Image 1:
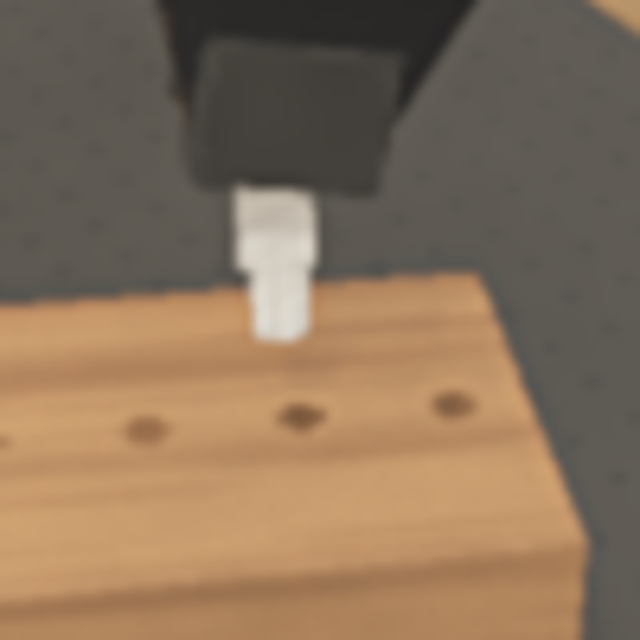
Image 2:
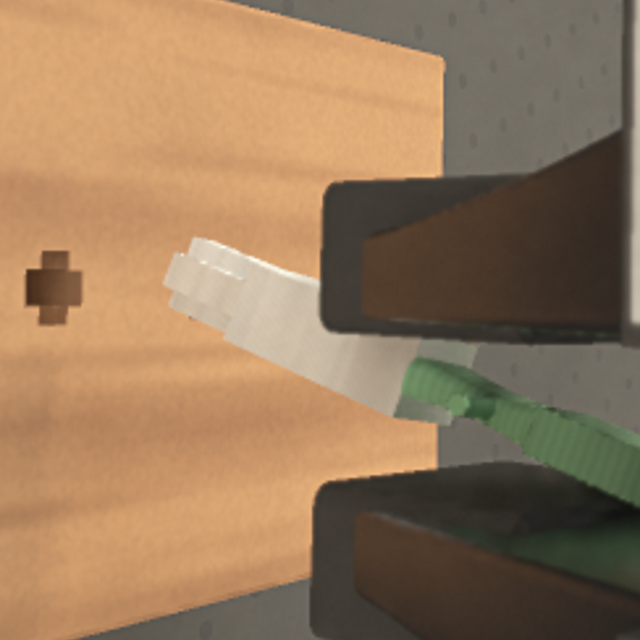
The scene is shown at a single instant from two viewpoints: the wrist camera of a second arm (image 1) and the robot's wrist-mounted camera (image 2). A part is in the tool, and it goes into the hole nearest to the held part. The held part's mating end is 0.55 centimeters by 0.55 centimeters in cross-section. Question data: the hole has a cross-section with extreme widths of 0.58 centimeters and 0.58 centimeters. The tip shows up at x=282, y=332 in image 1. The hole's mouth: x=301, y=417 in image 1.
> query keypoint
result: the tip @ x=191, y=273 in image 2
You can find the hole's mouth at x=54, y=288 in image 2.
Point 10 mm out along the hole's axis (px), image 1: x=302, y=340
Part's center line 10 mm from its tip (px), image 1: x=277, y=240
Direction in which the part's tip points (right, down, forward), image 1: [0.03, 0.96, 0.29]
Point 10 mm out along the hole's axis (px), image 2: x=147, y=291
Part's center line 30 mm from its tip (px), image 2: x=533, y=422
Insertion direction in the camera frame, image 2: [-0.82, 0.03, 0.57]
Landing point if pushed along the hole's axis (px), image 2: x=77, y=270
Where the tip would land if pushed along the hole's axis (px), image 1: x=282, y=426
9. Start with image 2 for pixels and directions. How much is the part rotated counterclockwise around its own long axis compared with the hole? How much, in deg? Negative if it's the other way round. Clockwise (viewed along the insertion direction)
-9
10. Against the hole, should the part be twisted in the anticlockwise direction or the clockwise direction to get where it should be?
anticlockwise
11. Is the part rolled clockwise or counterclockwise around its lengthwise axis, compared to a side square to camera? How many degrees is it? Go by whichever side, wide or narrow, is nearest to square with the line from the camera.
Counterclockwise, 6°
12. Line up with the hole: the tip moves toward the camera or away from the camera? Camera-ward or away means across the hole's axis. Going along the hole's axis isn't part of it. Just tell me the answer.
Toward
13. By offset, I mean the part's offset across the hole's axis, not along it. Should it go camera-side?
Yes.
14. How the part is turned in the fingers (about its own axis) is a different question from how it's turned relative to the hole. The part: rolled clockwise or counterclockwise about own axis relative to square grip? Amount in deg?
Clockwise, 8°
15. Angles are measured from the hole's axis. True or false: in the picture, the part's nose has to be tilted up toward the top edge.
False
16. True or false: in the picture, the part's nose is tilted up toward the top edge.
True
